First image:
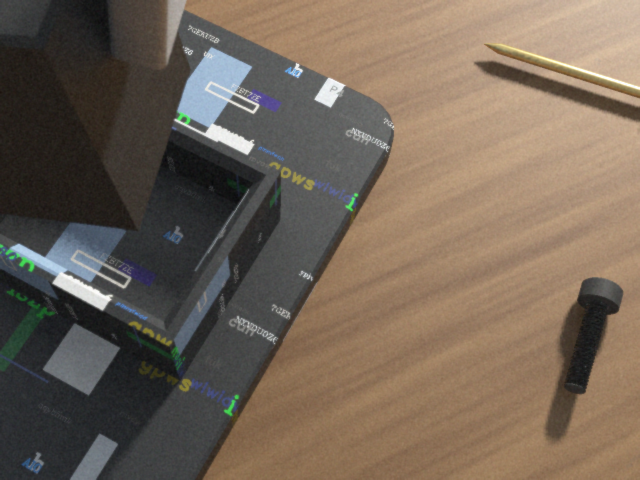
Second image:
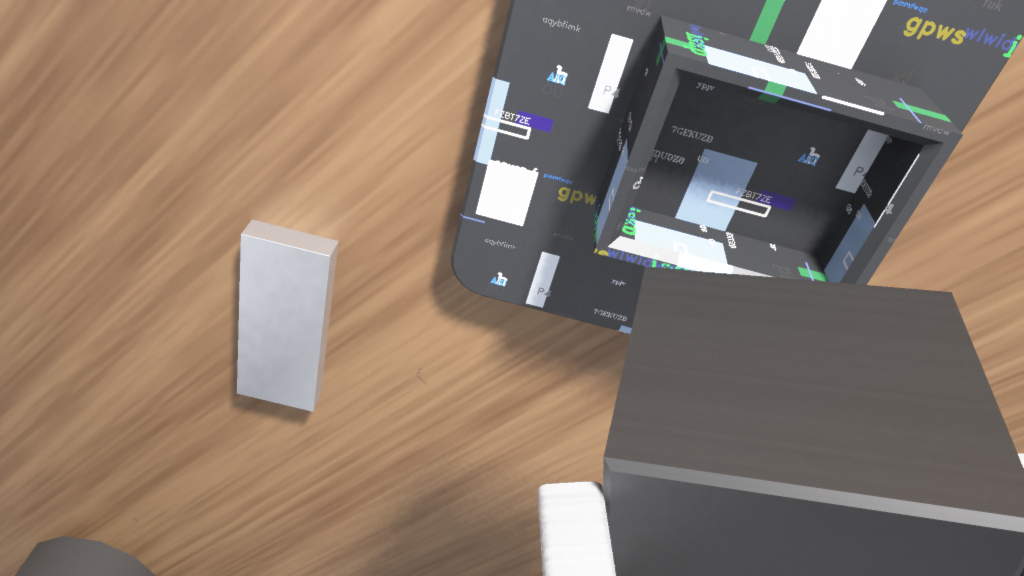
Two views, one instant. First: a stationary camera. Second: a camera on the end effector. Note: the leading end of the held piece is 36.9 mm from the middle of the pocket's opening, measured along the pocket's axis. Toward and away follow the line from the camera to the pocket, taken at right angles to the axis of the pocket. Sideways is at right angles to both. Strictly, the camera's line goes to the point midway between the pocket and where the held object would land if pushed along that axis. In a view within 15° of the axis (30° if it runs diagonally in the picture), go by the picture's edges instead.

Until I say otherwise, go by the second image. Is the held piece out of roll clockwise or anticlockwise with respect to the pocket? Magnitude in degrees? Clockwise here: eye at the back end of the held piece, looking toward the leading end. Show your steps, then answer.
Across its leading end, its midline runs from (648, 344) to (917, 373)
Matched to the pocket, that would run from (655, 315) to (902, 403)
So it's rolled about 17° anticlockwise
Answer: 17 deg anticlockwise

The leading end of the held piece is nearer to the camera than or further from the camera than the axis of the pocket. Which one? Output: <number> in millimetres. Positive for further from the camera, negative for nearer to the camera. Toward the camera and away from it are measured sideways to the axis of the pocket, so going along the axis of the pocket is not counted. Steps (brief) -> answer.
The second image: leading end at (777, 358), pocket at (764, 198)
The first image: leading end at (42, 136), pocket at (109, 194)
Let g be the gap along the axis, d the offset away from the second image's camera, and s the offset to the right in the second image
s ≈ -5.9 mm
In the second image it looks 25.0 mm out along the axis: 0.51 g + 0.86 d + 0.03 s = 25.0
In the first image it looks 12.3 mm out along the axis: 0.48 g - 0.86 d - 0.17 s = 12.3
Solving: g = 36.8 mm, d = 7.4 mm
Answer: 7.4

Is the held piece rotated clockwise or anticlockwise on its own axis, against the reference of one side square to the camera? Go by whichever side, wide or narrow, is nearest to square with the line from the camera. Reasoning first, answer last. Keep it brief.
Across its leading end, its midline runs from (648, 344) to (917, 373)
Square to the camera, that would run from (648, 361) to (920, 356)
So it's rolled about 9° clockwise
Answer: Clockwise

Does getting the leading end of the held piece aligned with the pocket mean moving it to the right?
Yes

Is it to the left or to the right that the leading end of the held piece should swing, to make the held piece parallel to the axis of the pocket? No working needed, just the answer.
Left

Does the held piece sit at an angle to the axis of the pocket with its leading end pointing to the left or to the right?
Right

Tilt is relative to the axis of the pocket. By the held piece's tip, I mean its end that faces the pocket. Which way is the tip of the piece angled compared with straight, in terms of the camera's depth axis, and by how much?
Away from the camera, 6°

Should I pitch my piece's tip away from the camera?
No.
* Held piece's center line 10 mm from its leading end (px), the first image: (20, 98)
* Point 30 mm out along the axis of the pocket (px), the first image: (83, 115)
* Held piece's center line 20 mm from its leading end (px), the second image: (781, 444)
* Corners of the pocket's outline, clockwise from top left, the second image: (682, 81), (927, 149), (835, 298), (620, 241)
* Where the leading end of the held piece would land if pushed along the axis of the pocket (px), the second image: (744, 239)
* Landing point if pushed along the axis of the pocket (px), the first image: (82, 231)

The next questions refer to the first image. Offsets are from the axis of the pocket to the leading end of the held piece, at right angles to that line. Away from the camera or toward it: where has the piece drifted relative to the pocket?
Toward it

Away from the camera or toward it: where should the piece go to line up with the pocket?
Away from it

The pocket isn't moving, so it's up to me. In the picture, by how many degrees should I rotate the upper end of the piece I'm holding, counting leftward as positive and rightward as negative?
-5°

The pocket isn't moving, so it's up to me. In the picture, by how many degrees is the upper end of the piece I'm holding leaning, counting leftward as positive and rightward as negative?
5°
